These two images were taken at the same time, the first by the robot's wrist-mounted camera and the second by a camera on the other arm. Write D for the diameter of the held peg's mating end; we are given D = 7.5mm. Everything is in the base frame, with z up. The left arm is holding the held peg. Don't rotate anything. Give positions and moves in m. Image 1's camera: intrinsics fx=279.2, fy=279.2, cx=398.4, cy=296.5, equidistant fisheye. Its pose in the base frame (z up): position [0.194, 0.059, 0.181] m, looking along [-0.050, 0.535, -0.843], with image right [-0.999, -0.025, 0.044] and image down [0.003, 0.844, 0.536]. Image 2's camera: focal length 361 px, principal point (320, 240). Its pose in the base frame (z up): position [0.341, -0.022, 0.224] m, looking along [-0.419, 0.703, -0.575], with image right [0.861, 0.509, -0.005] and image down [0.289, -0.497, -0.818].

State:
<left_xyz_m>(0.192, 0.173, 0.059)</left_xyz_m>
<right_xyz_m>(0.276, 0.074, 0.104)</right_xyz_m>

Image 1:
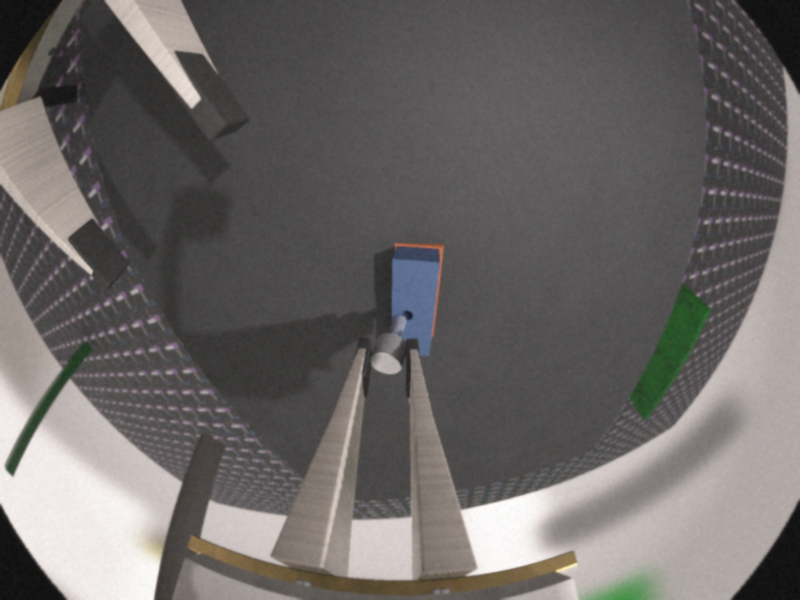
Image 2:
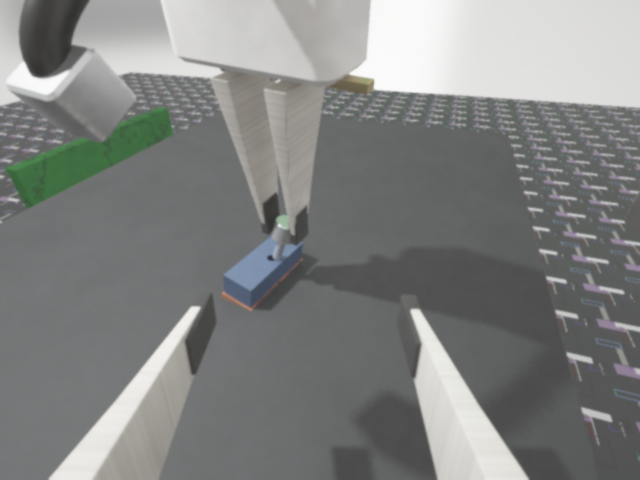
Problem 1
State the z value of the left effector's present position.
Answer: 0.059
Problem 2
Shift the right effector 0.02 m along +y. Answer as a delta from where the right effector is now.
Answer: (0.000, 0.020, 0.000)
